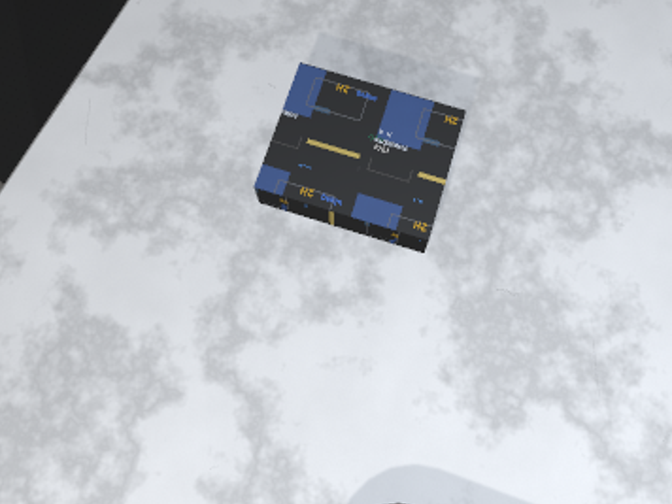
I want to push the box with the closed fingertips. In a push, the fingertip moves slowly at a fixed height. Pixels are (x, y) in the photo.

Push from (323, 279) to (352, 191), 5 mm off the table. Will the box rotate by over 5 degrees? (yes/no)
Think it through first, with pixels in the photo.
In the photo, it goes mostly up.
The center of mass is at (361, 157). Projected to the push's height, it's at (361, 163).
The push's line passes through the center of mass.
Pushing up, through the center of mass, slides it with almost no turn.
Answer: no
